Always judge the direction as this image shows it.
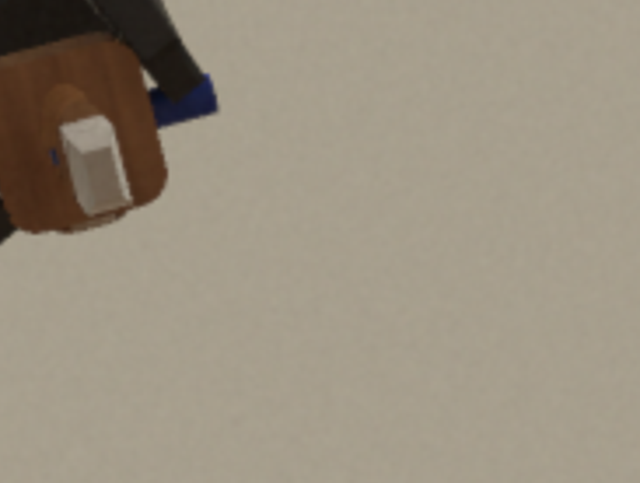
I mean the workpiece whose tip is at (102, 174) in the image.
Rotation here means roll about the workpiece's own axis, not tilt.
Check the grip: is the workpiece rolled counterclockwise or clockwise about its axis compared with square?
Clockwise
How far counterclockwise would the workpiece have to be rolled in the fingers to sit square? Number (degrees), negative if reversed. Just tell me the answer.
23
